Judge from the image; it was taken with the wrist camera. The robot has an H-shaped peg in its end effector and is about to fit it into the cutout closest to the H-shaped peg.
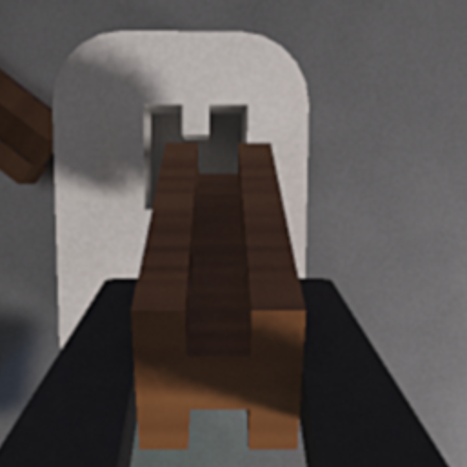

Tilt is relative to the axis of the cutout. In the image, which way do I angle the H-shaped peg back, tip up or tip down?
Tip down
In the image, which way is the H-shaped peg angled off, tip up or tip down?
Tip up
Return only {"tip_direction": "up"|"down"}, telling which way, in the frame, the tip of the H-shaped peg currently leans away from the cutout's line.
{"tip_direction": "up"}
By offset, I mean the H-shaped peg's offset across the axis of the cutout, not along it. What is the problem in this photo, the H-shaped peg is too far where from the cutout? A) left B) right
B
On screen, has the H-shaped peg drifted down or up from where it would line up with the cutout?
Down
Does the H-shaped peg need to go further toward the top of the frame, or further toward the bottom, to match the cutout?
Further toward the top
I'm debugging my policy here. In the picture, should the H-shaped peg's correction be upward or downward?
Upward
